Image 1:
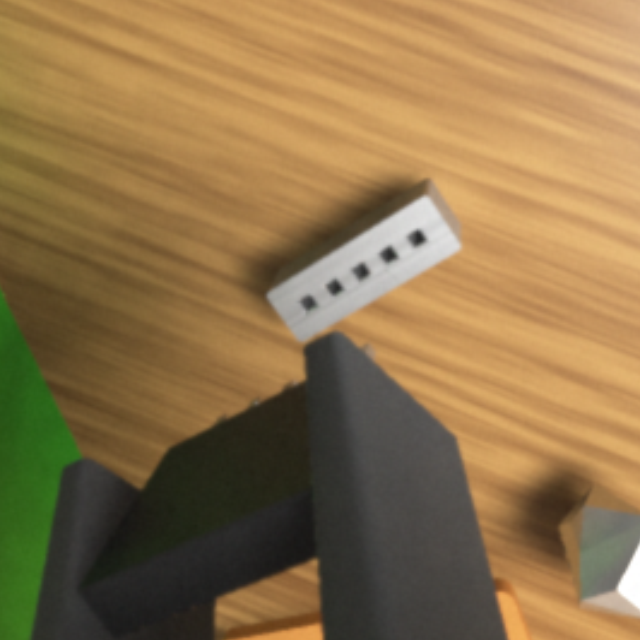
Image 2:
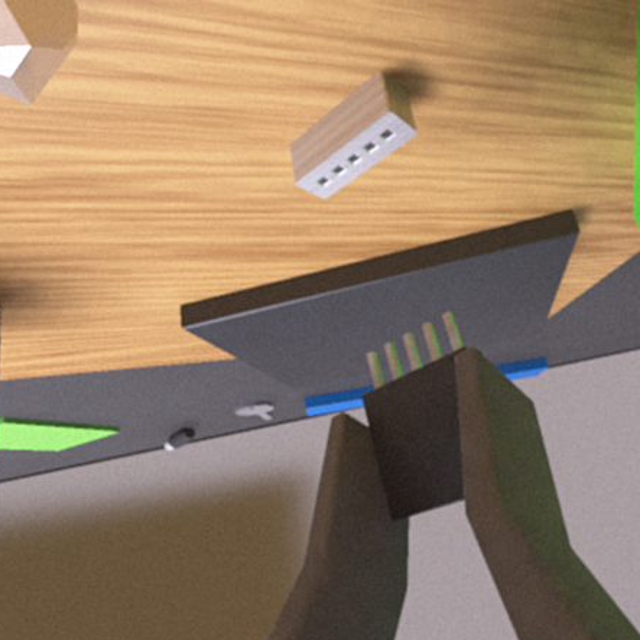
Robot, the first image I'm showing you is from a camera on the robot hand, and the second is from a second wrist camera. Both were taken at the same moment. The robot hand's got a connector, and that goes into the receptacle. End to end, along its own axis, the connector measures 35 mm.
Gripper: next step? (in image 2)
Swing the connector's back end 4° to the left, pivoting on its tip. Move the connector 4 mm to the left and 1 mm toward the viewer. Then slide it straight in.
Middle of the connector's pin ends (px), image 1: (293,387)
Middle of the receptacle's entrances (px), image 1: (360,272)
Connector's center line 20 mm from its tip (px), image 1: (249,479)
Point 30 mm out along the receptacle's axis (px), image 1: (338,350)
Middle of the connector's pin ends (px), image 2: (407,334)
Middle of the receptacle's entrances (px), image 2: (354,159)
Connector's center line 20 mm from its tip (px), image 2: (433,427)
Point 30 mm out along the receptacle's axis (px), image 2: (377,276)
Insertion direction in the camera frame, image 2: [-0.20, -0.93, 0.29]
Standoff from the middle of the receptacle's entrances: 44 mm
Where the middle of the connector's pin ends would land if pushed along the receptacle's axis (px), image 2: (370,159)
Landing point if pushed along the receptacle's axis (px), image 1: (336,264)
